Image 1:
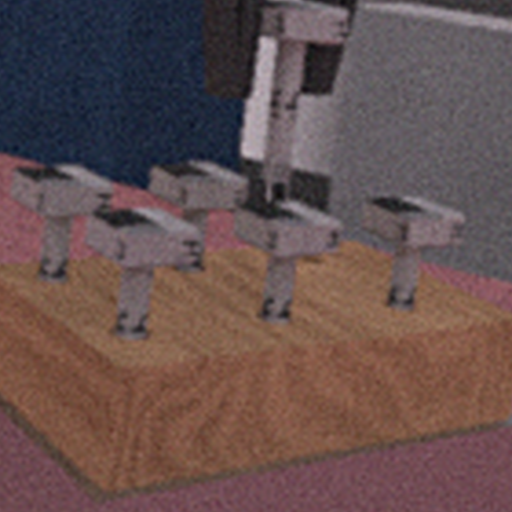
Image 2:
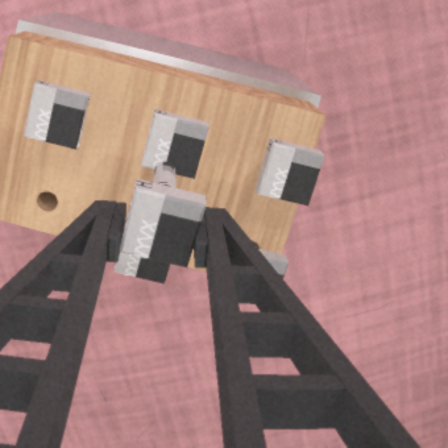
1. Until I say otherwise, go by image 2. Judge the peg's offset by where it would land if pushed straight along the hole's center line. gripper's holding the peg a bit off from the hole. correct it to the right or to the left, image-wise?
to the left

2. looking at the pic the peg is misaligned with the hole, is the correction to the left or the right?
to the left

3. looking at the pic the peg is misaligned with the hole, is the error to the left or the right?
to the right

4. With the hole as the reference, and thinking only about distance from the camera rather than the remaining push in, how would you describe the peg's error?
Closer to the camera than the target
